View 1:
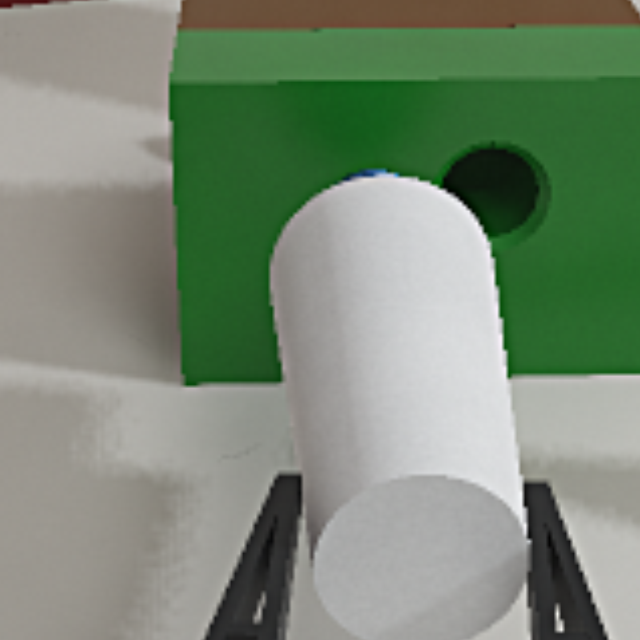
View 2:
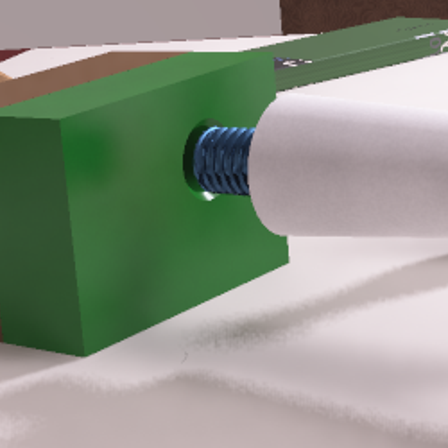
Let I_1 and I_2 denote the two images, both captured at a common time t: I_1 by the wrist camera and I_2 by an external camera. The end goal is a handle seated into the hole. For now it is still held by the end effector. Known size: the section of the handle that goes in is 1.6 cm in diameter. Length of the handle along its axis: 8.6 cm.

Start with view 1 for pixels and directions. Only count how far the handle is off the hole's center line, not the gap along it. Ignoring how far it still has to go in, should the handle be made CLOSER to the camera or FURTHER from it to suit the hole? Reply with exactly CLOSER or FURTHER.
FURTHER
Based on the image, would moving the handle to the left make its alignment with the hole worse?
Yes
